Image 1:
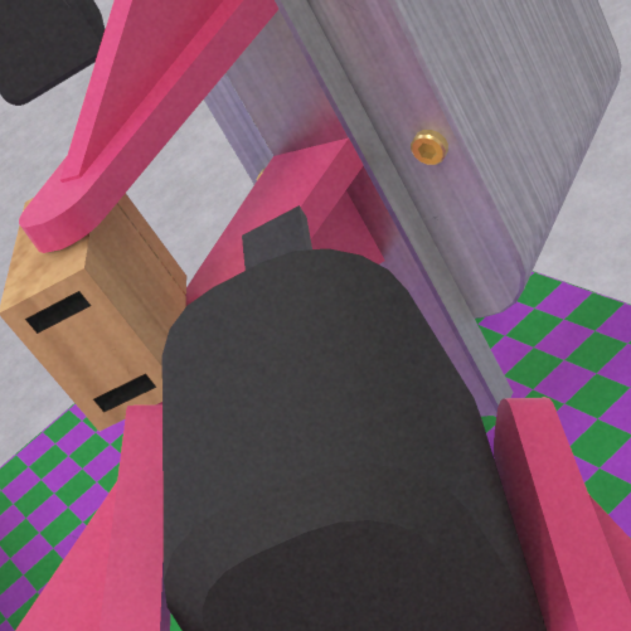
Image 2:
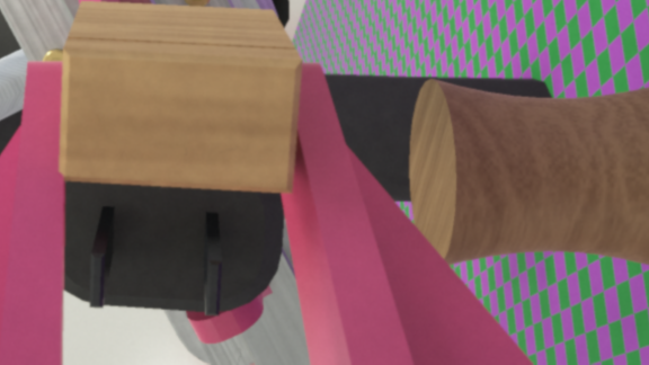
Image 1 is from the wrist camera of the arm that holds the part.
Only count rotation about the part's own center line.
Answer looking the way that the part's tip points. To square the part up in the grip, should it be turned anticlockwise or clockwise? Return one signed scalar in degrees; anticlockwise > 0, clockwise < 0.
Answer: -30
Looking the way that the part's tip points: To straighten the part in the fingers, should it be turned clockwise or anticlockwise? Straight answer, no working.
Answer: Clockwise
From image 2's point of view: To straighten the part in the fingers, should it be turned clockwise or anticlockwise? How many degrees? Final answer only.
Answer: Anticlockwise, 30 degrees
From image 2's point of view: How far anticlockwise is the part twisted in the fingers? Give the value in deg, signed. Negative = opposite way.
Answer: -30
